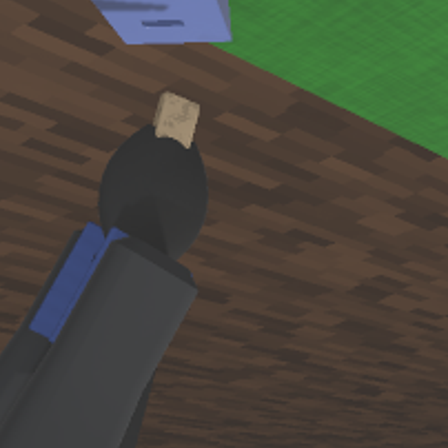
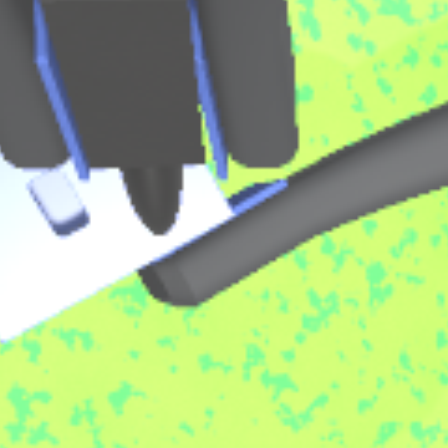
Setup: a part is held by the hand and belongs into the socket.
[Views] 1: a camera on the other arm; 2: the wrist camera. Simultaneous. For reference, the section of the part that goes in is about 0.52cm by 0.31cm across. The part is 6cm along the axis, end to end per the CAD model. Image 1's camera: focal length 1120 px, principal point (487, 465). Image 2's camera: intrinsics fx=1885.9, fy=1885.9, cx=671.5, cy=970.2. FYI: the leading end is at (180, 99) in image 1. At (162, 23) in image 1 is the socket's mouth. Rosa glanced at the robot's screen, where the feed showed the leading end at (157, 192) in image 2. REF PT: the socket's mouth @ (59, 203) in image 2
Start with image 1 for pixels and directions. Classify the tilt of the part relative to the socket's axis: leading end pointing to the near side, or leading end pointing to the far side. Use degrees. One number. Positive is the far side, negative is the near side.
+3

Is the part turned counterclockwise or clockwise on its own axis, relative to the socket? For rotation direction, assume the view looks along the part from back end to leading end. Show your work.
Across its leading end, its midline runs from (163, 92) to (198, 106)
Matched to the socket, that would run from (162, 94) to (198, 105)
So it's rolled about 24° clockwise
So: clockwise

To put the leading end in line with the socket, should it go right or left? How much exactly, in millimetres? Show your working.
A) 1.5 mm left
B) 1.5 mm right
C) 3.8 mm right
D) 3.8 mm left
Leading end at (180, 99), socket at (162, 23)
Gap along the axis ≈ 12.5 mm
Pushed straight in, it lands at (172, 7)
Its miss has a component of 11.0 px right
Scale that way ≈ 7.17 px/mm
Offset = 11.0 / 7.17 = 1.5 mm
So: A

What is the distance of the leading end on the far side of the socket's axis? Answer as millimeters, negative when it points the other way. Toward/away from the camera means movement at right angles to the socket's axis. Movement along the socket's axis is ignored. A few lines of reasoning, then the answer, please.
Leading end at (180, 99), socket at (162, 23)
Gap along the axis ≈ 12.5 mm
Pushed straight in, it lands at (172, 7)
Its miss has a component of 16.5 px to the near side
Scale that way ≈ 1.75 px/mm
Offset = 16.5 / 1.75 = 9.4 mm
So: -9.4
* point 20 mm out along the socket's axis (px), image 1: (176, 162)
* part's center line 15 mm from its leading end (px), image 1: (153, 201)
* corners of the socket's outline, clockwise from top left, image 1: (140, 21), (181, 20), (184, 26), (144, 27)
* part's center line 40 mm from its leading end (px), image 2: (126, 34)
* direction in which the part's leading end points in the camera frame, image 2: [-0.21, -0.10, 0.97]
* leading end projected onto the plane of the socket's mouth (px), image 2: (152, 184)
